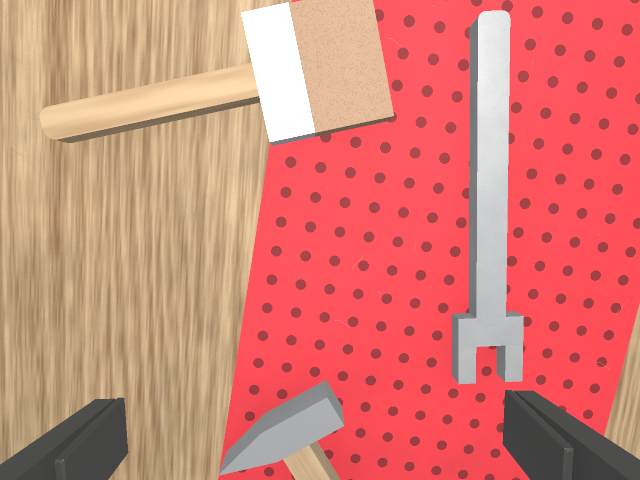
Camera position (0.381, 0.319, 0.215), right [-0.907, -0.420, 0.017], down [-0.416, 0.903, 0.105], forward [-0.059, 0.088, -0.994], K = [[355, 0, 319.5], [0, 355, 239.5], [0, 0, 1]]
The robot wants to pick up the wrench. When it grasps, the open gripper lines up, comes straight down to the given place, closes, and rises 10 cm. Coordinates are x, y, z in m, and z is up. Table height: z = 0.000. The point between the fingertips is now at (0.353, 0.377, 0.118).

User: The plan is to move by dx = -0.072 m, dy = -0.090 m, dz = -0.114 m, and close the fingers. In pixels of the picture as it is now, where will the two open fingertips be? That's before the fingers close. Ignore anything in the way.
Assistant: (394, 223) and (575, 221)

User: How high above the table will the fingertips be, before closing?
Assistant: 0.003 m

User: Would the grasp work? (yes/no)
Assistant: yes

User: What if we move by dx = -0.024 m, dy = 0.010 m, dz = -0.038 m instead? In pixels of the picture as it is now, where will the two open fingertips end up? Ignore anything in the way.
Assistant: (221, 411) and (492, 405)

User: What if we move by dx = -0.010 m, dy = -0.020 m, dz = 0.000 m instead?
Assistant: (184, 378) and (563, 371)

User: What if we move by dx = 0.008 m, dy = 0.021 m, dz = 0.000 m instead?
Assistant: (76, 475) and (447, 466)
